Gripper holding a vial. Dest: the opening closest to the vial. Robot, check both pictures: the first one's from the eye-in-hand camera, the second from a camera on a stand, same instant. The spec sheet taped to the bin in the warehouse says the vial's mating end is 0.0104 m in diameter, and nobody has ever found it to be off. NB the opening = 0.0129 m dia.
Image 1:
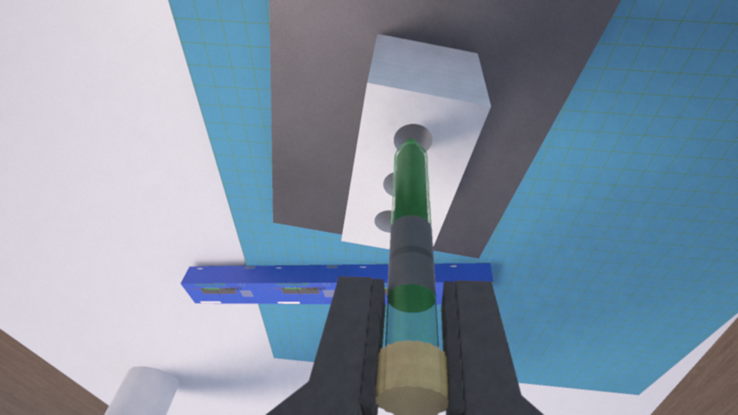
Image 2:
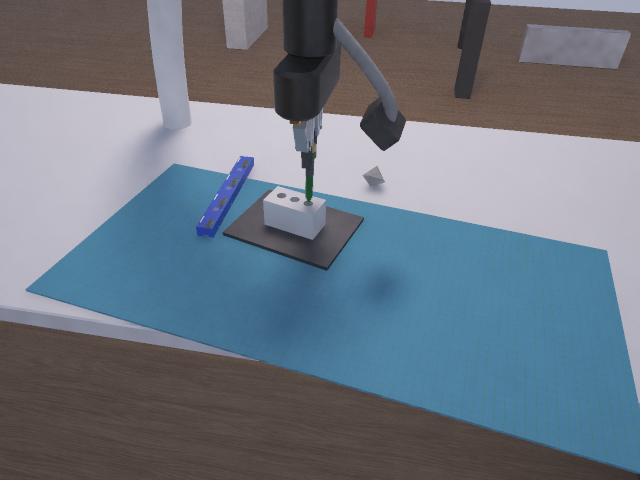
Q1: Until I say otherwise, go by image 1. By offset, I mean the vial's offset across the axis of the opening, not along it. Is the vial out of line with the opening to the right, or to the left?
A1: left

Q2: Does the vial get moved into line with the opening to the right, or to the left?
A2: right
